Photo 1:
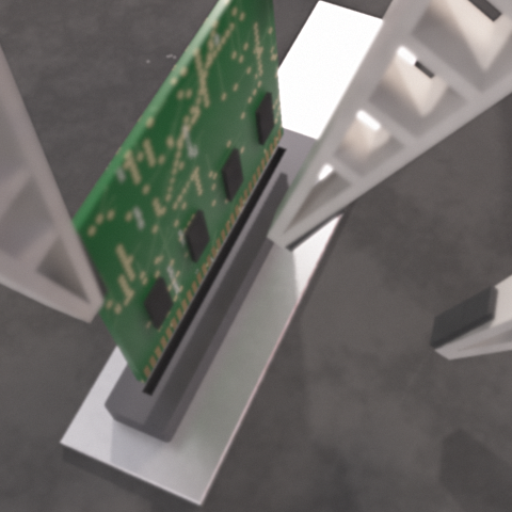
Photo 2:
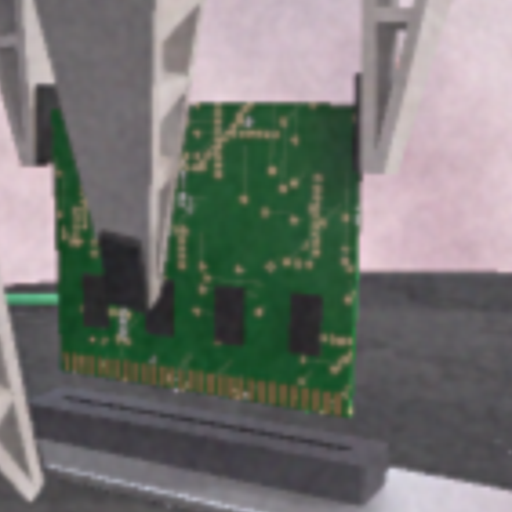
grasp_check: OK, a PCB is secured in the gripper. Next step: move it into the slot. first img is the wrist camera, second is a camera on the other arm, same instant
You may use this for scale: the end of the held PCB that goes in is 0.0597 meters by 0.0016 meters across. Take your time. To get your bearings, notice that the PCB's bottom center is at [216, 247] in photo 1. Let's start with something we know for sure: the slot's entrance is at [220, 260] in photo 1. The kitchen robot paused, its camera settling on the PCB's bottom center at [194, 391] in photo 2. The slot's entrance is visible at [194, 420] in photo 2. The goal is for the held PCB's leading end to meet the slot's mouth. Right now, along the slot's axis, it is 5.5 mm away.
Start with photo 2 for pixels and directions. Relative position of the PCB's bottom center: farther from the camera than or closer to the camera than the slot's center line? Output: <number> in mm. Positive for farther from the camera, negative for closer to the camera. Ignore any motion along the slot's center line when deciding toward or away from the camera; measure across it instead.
0
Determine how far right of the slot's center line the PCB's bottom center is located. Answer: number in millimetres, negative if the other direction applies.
0
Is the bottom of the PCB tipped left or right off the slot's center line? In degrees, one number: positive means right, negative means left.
0.0
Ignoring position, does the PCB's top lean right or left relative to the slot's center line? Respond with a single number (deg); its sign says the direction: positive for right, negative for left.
0.0
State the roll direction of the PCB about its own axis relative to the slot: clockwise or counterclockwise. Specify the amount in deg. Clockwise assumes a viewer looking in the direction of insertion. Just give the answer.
0.0°
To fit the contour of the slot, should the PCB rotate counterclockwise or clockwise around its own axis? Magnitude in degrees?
0.0°
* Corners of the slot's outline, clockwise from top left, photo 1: [277, 147], [286, 150], [153, 393], [143, 389]
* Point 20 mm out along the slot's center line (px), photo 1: [207, 208]
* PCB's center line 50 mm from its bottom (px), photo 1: [175, 78]
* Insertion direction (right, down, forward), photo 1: [0.00, 0.51, 0.86]
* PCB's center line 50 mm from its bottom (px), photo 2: [193, 108]
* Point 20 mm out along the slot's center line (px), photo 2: [193, 312]
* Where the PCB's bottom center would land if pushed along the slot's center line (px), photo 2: [194, 420]
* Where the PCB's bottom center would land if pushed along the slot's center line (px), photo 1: [219, 260]
